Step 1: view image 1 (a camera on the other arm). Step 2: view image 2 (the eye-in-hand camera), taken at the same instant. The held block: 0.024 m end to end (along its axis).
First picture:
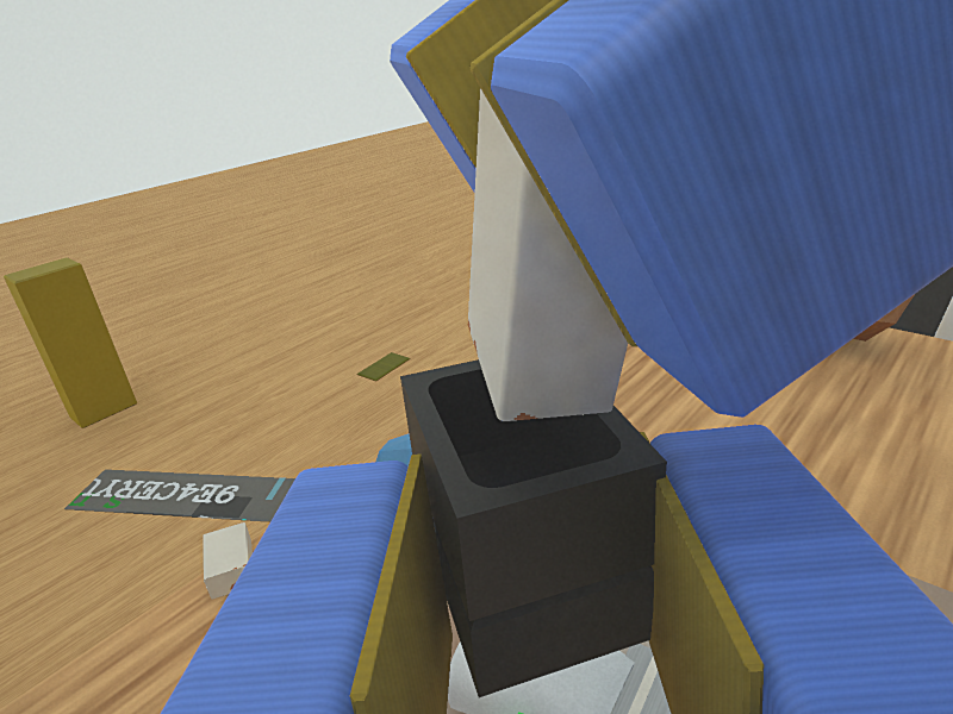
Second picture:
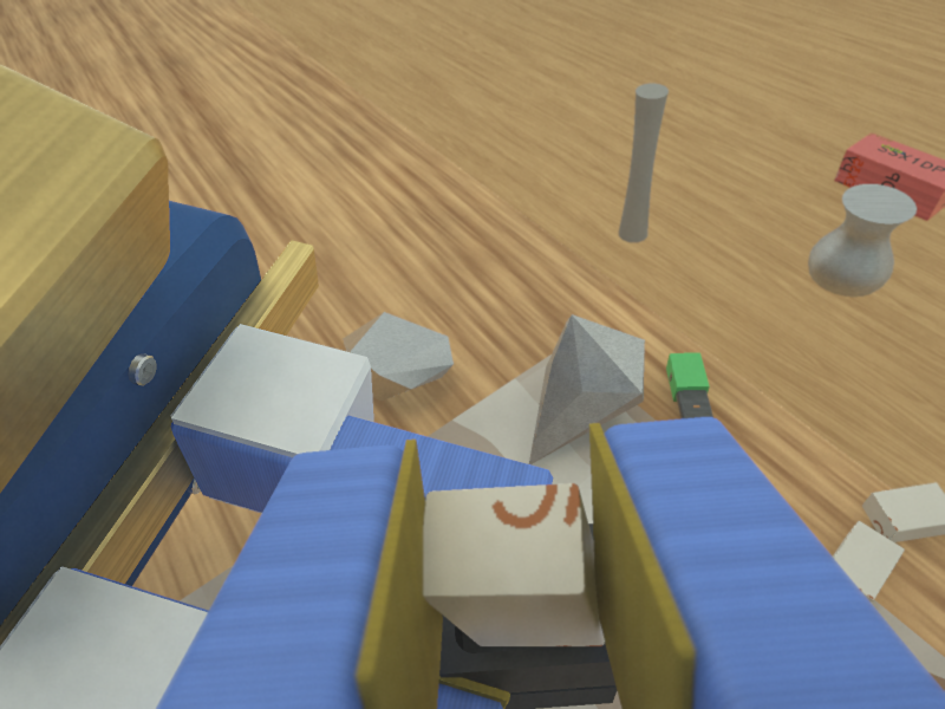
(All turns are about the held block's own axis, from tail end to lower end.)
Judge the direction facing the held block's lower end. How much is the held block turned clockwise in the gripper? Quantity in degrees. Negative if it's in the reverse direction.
-6
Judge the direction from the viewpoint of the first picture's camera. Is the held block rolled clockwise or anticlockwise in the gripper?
Clockwise
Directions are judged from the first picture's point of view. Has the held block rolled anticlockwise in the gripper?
No
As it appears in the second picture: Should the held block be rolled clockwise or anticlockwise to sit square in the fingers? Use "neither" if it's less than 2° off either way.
Anticlockwise
